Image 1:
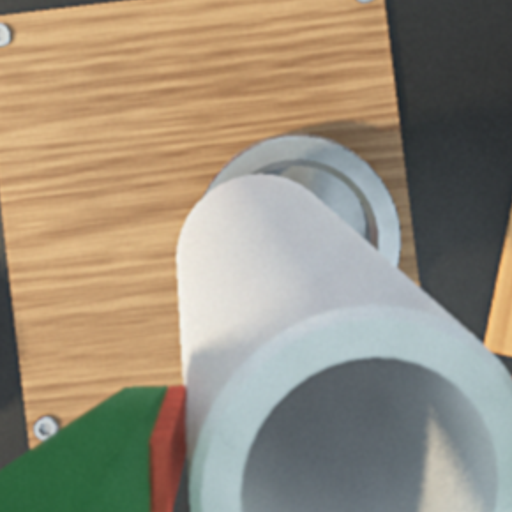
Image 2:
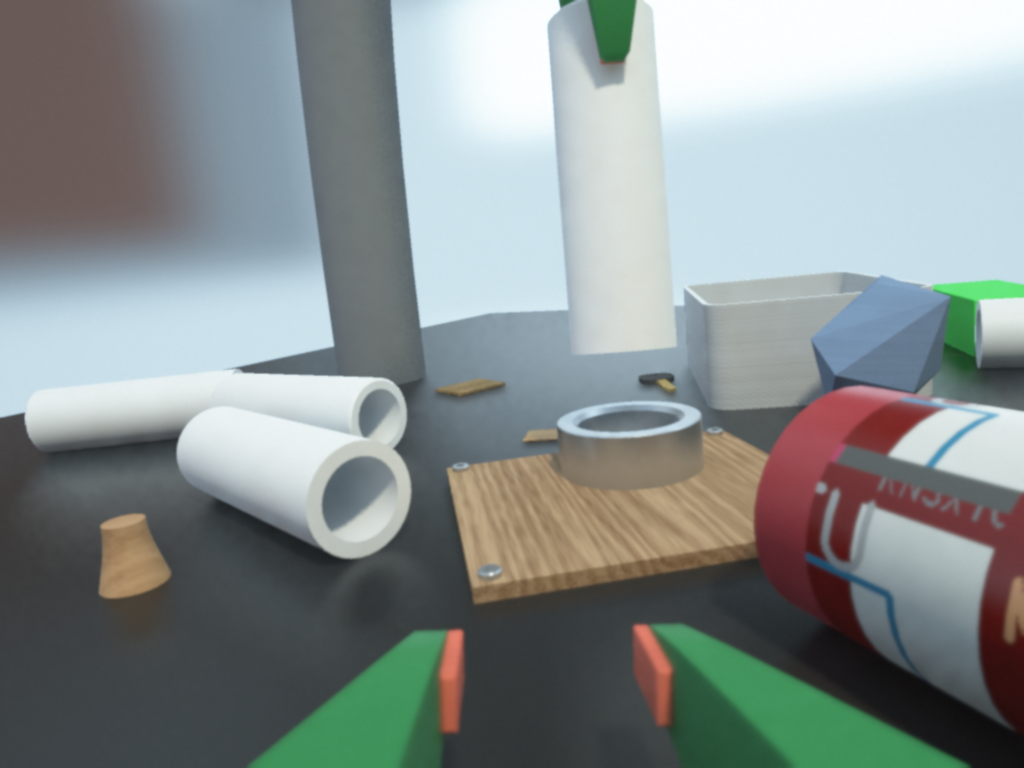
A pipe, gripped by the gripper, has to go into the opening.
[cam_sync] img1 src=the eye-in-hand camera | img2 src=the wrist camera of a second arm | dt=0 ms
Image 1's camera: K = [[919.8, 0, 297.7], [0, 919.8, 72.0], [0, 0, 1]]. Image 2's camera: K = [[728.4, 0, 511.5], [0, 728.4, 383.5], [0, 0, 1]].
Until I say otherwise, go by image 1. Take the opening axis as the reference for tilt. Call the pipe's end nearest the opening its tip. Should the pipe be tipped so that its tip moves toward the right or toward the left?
Its tip should move toward the right.

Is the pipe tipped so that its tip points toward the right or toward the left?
Its tip points toward the left.

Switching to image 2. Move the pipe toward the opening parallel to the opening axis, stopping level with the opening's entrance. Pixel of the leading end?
(629, 423)

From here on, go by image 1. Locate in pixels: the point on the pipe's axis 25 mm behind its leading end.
(271, 281)

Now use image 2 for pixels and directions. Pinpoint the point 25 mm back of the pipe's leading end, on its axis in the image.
(618, 281)

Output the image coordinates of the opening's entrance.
(627, 417)

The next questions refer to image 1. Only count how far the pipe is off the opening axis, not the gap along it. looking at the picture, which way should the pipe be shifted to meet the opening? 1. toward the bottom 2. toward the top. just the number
1

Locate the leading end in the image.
(259, 255)

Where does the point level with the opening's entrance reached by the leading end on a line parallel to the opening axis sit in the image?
(261, 236)

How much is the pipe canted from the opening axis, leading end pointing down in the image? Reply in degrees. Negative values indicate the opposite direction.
-1

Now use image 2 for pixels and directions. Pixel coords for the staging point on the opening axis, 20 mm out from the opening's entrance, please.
(624, 366)

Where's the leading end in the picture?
(623, 350)

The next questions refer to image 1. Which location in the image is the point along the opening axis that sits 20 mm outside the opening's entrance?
(298, 255)

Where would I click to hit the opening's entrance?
(297, 241)
